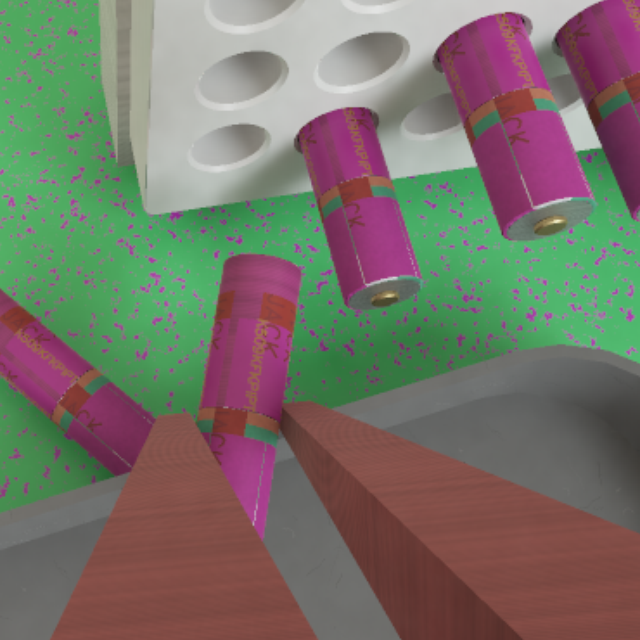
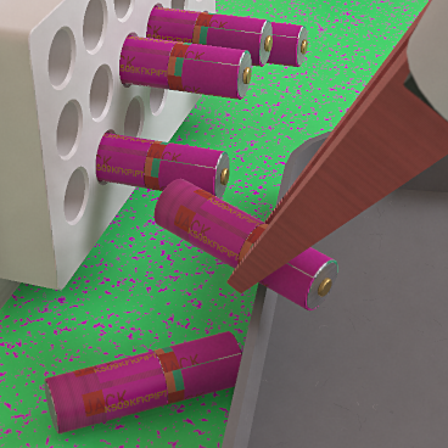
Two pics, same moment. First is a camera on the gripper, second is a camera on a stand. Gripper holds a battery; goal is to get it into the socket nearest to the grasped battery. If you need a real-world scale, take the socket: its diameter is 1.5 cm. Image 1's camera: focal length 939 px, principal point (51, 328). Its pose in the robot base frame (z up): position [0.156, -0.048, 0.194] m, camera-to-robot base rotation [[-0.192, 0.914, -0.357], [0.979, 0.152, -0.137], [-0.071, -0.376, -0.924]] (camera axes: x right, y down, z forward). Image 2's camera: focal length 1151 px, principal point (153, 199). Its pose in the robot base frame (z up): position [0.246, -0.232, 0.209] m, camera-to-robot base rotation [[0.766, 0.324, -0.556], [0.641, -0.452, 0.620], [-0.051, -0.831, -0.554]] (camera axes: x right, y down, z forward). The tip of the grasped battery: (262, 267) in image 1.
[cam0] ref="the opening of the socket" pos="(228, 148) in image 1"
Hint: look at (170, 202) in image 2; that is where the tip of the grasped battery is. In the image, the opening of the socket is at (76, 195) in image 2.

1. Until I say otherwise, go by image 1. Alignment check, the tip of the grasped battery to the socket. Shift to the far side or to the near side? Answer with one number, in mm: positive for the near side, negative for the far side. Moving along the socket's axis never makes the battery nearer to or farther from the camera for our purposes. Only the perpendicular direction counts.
-3.2
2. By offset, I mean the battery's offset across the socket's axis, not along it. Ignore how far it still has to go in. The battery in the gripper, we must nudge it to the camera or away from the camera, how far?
Away from the camera, 3.2 mm.
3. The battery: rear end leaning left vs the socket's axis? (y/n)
Yes
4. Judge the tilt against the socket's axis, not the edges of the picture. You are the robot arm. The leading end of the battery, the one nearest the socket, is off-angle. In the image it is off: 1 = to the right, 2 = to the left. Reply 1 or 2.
1
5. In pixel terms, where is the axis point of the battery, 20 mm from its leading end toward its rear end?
(246, 370)
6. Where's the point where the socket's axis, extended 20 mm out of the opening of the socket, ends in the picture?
(250, 236)
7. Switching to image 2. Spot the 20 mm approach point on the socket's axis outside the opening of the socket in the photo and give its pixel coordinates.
(142, 207)
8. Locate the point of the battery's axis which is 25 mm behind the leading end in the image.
(243, 242)
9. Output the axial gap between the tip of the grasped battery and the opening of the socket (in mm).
28.2
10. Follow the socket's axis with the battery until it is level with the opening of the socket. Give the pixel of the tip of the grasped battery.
(76, 185)
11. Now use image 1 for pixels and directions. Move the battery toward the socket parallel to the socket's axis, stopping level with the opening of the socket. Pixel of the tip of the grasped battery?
(231, 139)
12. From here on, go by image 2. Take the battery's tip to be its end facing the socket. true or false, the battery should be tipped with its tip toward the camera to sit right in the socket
true
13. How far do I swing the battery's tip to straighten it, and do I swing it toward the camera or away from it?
13°, toward the camera
